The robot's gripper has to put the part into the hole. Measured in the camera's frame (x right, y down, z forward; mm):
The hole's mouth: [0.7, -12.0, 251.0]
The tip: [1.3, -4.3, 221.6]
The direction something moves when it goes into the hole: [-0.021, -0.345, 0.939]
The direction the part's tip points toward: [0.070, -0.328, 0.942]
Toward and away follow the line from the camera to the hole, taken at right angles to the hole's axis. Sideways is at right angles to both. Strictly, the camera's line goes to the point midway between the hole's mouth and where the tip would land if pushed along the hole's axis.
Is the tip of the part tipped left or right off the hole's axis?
right
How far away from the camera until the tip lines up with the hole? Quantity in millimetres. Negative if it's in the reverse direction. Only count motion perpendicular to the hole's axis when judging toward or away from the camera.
3.0
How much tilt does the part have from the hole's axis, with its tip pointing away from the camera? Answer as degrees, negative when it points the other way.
1
